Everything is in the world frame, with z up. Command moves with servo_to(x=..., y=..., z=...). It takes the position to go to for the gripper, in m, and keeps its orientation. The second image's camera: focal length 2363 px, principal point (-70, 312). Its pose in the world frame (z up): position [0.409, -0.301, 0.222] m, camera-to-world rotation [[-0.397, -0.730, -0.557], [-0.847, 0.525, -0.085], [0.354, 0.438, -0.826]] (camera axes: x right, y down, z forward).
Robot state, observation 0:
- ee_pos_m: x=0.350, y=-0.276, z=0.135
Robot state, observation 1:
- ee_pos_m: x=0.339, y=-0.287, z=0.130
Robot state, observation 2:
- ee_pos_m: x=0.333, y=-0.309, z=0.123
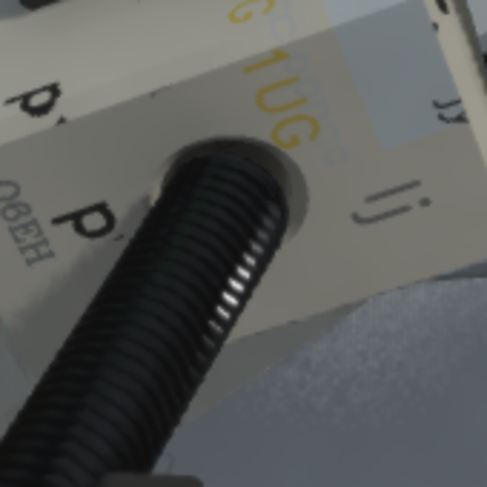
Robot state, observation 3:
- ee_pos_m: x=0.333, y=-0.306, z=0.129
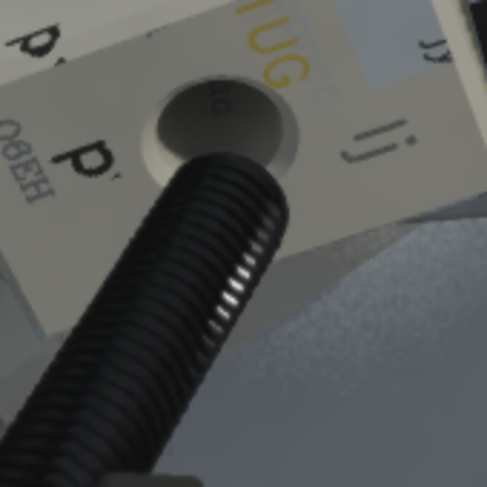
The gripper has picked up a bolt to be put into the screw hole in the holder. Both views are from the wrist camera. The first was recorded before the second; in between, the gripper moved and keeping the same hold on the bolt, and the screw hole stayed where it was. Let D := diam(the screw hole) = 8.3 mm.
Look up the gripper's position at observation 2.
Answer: x=0.333, y=-0.309, z=0.123
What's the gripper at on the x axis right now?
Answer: 0.333
